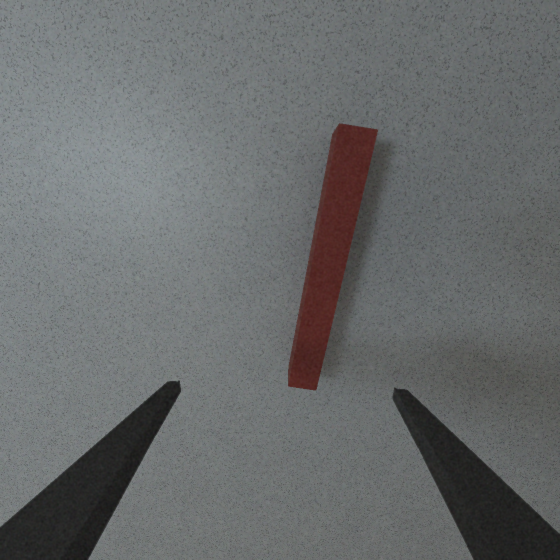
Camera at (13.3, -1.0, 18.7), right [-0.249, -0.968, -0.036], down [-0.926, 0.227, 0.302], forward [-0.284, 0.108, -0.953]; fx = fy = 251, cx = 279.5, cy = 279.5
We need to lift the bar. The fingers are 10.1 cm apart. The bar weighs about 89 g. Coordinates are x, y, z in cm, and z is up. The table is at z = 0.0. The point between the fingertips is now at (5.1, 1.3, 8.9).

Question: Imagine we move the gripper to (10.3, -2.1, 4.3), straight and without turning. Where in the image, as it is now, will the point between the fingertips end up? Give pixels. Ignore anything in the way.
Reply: (321, 248)

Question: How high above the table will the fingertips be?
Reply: 4.3 cm

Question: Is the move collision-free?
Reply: Yes.
